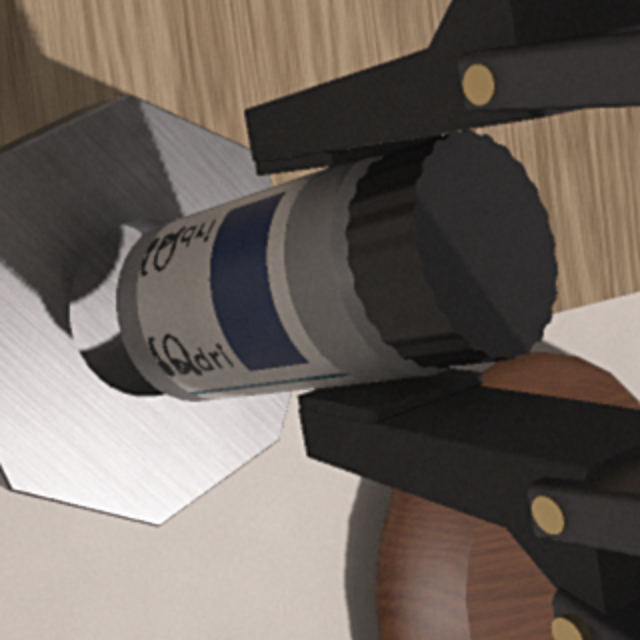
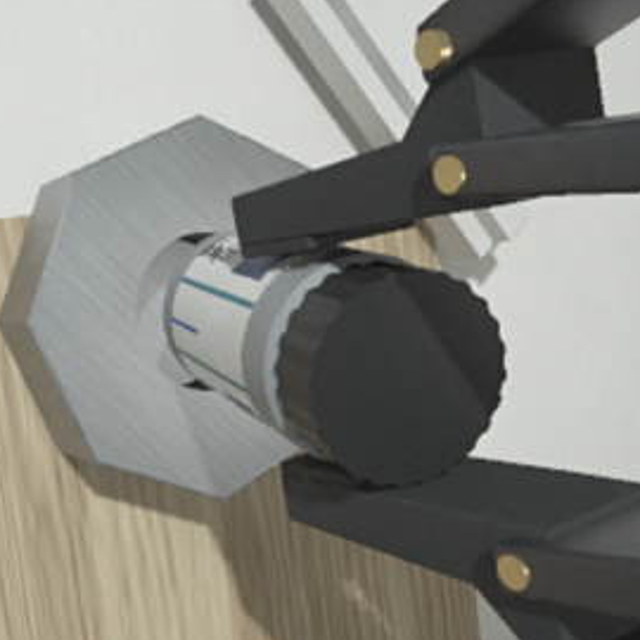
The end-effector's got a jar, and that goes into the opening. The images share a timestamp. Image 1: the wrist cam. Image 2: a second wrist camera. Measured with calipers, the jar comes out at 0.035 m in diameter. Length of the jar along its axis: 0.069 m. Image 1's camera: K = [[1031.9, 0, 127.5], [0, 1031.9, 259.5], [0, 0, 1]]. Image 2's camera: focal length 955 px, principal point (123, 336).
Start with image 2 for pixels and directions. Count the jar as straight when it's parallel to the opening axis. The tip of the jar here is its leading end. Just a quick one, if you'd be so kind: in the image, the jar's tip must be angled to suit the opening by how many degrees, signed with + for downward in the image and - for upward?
+10°

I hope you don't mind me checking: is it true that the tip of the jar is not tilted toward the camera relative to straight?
Yes
